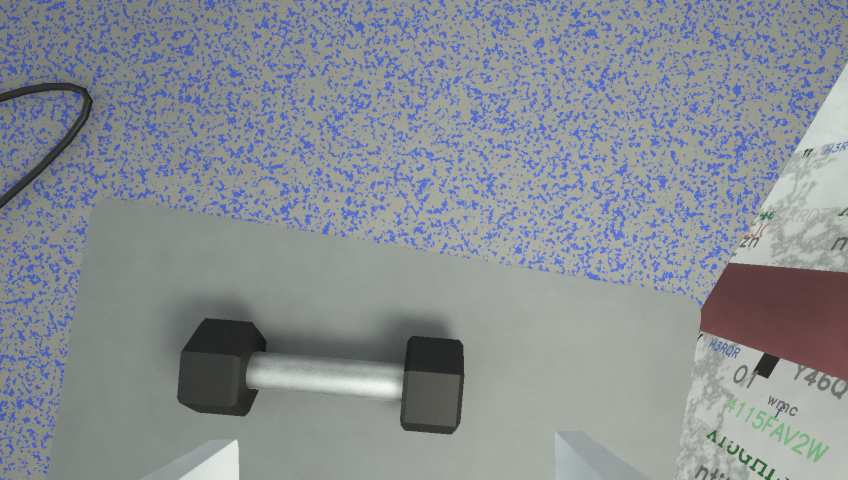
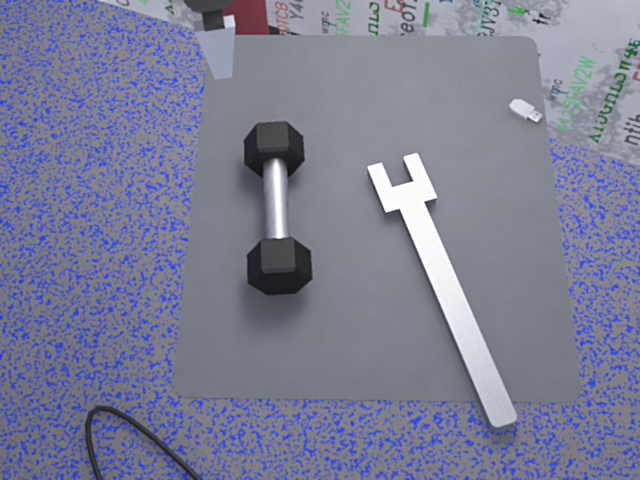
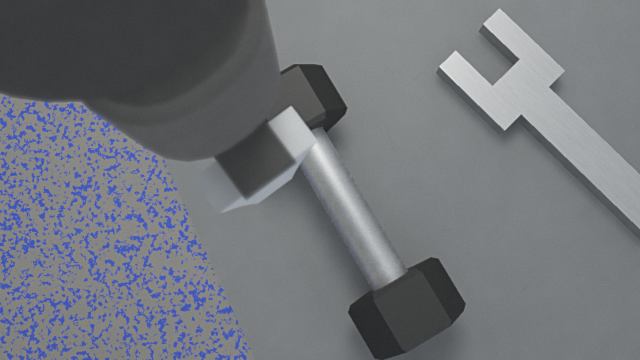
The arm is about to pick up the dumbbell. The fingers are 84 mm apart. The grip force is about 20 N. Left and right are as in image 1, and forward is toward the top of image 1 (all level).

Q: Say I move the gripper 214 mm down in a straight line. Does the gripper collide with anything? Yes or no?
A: No
